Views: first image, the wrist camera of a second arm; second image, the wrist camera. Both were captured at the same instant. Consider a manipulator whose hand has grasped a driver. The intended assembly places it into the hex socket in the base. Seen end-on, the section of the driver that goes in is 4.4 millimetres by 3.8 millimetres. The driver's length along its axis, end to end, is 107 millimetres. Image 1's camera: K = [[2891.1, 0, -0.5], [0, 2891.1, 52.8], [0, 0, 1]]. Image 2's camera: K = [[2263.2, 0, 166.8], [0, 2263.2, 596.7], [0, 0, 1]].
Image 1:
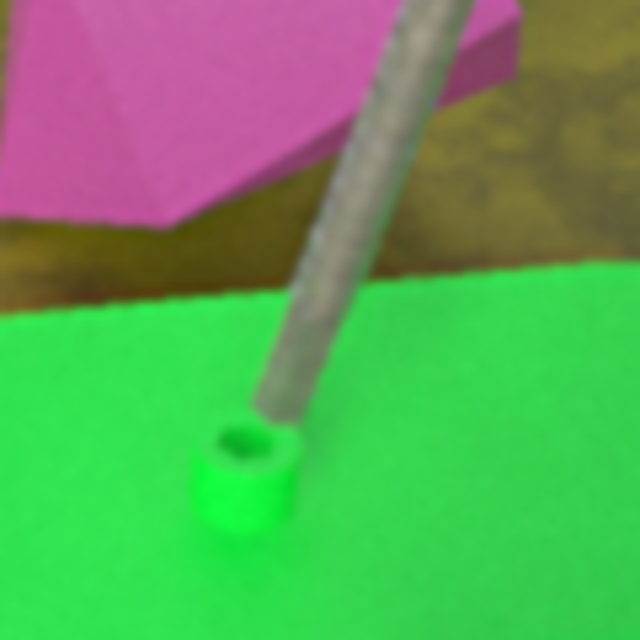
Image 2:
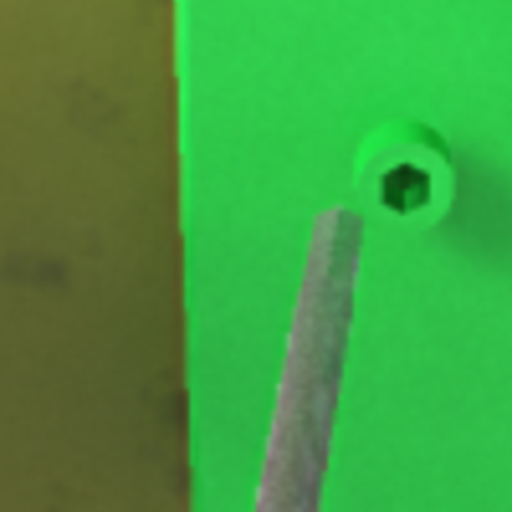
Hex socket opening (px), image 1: (247, 442)
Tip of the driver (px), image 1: (277, 411)
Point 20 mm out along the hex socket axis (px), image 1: (264, 215)
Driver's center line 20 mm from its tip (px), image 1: (363, 193)
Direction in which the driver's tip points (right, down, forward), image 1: [-0.23, 0.80, 0.56]
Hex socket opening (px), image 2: (405, 188)
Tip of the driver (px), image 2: (339, 226)
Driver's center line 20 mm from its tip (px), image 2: (311, 380)
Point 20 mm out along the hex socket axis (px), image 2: (413, 288)
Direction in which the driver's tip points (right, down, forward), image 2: [0.16, -0.68, 0.71]
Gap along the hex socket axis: 0.0069 m
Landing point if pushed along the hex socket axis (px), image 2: (339, 194)
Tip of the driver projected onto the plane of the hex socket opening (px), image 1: (271, 488)
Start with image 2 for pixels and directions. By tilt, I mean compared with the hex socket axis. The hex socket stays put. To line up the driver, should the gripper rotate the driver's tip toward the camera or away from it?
Rotate the tip 11° away from the camera.
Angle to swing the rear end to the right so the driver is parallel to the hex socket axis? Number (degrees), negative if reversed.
7
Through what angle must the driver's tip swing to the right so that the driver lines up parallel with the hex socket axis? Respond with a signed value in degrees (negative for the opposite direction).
-7
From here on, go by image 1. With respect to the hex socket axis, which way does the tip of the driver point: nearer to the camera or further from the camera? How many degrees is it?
Further, 3°
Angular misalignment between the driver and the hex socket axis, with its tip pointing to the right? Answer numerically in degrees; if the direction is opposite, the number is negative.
-13
